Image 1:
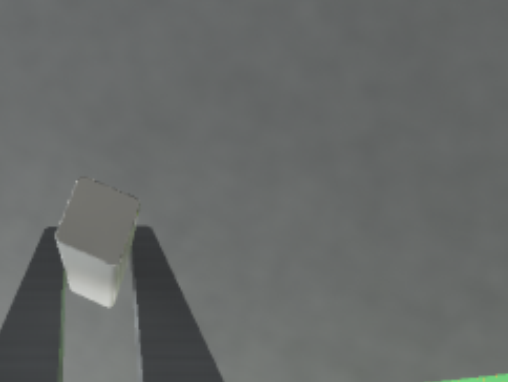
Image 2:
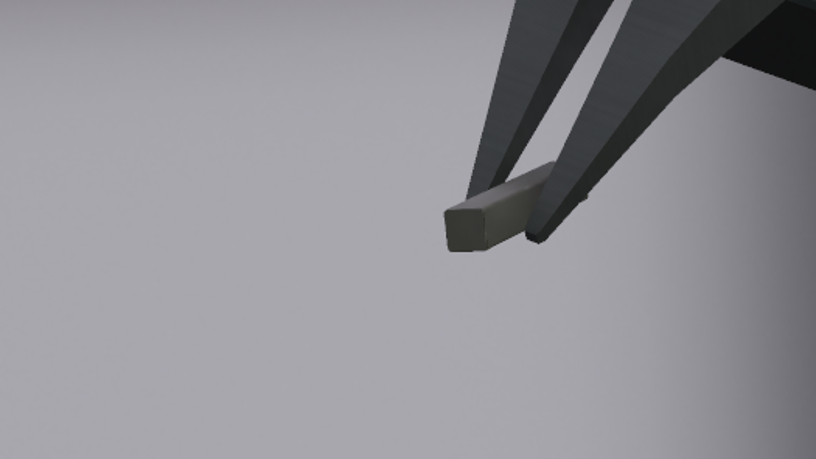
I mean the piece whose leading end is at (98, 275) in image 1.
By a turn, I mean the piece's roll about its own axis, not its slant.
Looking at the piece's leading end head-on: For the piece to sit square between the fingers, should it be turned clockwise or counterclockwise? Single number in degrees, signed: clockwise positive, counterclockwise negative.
23
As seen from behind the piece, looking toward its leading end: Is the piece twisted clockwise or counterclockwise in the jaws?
clockwise
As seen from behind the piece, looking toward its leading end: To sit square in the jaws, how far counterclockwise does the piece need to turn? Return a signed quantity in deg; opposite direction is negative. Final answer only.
23
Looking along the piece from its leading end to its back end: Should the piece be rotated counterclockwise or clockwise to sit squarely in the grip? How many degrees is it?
clockwise, 23°
